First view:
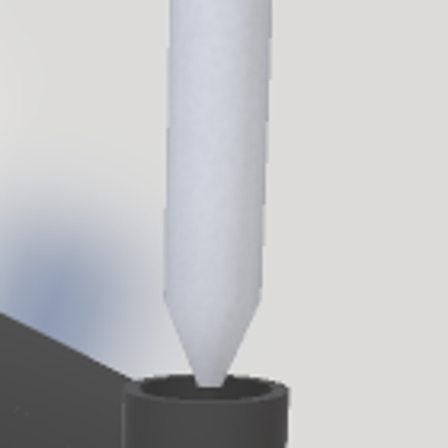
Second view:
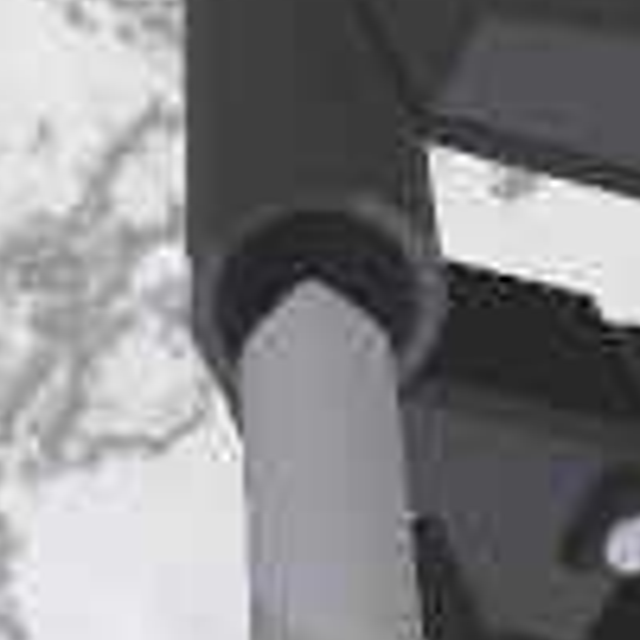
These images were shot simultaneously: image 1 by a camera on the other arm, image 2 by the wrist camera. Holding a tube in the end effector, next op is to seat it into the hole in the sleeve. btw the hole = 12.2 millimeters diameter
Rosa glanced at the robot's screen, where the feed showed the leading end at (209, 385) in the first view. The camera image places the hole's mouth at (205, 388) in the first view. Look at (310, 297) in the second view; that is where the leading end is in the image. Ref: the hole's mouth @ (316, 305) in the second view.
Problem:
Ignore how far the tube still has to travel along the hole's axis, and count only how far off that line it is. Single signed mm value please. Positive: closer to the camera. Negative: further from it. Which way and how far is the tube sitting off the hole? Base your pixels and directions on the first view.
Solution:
-1
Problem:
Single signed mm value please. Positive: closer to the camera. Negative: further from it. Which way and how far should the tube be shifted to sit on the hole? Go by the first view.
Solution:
1
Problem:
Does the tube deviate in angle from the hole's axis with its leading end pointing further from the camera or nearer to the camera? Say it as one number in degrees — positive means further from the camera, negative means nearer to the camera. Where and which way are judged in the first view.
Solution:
0
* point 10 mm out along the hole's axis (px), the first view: (208, 276)
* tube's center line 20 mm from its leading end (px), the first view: (216, 157)
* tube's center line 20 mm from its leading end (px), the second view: (325, 489)
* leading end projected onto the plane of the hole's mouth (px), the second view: (310, 296)
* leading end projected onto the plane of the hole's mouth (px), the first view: (209, 386)
